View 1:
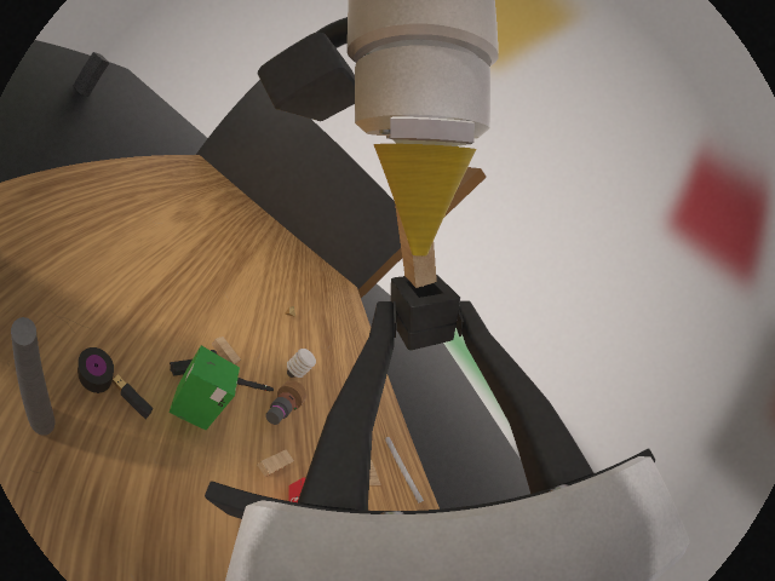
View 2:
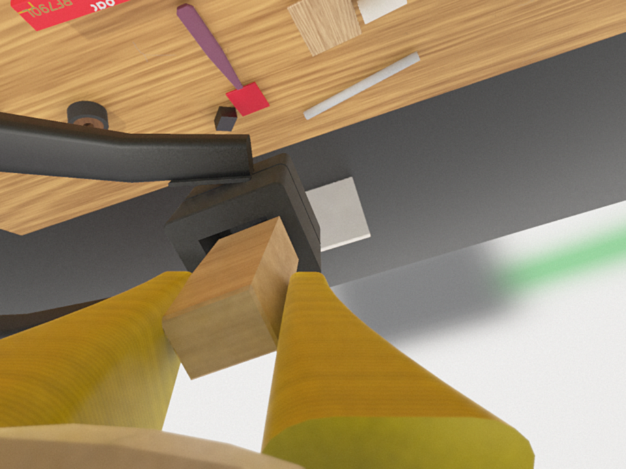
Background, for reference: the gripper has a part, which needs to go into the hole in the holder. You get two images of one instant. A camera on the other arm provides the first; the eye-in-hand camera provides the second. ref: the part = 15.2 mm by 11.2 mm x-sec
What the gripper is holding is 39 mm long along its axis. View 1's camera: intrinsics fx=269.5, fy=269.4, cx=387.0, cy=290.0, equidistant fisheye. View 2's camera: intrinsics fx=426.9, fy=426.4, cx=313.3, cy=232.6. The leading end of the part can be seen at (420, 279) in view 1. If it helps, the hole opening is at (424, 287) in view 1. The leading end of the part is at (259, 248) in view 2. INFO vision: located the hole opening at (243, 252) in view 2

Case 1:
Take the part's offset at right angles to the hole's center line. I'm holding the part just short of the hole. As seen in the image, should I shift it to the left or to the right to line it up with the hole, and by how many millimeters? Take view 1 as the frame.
To the right, 2 mm

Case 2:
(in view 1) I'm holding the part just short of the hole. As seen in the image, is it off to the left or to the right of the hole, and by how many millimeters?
To the left, 2 mm

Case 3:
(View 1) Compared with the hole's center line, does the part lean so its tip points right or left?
Right

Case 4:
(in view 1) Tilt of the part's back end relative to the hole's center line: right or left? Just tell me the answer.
Left

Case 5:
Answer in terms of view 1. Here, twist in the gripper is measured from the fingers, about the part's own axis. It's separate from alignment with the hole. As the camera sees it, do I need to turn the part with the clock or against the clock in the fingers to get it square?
with

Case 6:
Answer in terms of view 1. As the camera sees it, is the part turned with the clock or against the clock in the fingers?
against

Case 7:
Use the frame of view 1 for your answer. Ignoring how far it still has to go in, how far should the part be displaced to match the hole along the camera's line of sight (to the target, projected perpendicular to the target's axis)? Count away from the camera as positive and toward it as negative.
-4 mm

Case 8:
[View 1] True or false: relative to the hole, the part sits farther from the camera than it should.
True

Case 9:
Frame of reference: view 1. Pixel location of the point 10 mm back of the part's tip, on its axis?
(418, 261)

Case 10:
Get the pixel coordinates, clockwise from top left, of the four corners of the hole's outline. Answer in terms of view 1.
(405, 281), (428, 278), (444, 293), (418, 297)

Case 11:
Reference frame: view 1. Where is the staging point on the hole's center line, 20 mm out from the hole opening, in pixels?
(426, 250)

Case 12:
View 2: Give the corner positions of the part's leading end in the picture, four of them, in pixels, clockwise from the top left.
(222, 240), (278, 218), (295, 257), (240, 278)

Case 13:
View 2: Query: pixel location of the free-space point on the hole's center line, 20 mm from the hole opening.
(228, 299)

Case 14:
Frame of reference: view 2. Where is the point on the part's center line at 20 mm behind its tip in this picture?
(243, 283)

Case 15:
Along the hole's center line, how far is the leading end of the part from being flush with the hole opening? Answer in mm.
2 mm

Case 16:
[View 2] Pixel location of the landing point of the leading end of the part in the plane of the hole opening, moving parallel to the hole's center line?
(260, 244)

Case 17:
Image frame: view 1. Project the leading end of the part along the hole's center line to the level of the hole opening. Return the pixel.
(420, 283)

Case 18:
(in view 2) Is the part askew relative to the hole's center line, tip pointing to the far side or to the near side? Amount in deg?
7° to the far side

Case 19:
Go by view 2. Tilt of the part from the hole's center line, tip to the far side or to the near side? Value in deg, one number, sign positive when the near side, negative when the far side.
-7
